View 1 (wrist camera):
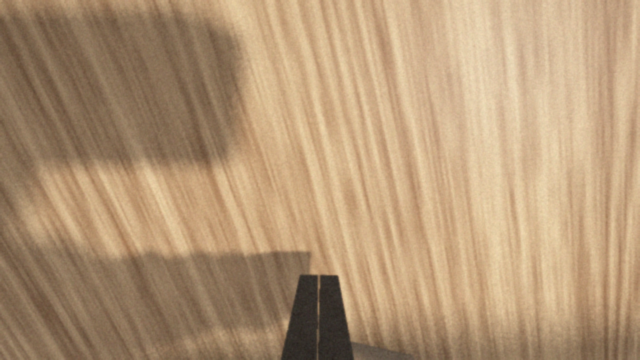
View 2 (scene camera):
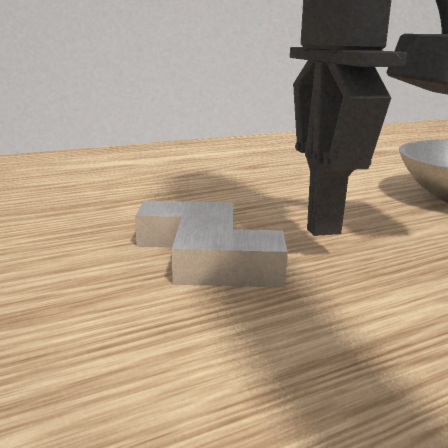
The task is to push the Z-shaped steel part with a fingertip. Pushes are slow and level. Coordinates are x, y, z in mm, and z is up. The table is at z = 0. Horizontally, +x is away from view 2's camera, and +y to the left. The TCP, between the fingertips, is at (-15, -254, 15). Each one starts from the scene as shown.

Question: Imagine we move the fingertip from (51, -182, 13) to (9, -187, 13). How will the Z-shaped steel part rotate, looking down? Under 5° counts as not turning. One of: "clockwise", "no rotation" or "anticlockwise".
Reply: no rotation

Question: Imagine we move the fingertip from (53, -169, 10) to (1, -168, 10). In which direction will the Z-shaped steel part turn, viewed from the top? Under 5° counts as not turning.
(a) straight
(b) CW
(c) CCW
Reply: c

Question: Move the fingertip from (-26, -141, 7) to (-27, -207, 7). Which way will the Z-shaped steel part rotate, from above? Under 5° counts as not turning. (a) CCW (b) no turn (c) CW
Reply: a

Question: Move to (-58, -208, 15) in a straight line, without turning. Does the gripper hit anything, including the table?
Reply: Yes.

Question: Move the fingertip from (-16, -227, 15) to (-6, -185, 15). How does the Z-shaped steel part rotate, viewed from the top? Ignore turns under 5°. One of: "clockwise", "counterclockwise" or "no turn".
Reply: counterclockwise

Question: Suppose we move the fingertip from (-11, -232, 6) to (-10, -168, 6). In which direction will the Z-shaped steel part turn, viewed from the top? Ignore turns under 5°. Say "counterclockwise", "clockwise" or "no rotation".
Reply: counterclockwise

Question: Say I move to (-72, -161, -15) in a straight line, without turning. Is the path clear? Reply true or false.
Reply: false

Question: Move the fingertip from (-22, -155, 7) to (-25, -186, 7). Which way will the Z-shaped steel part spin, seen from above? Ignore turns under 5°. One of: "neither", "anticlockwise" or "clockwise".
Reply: anticlockwise

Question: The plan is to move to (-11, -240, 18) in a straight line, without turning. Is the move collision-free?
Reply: Yes
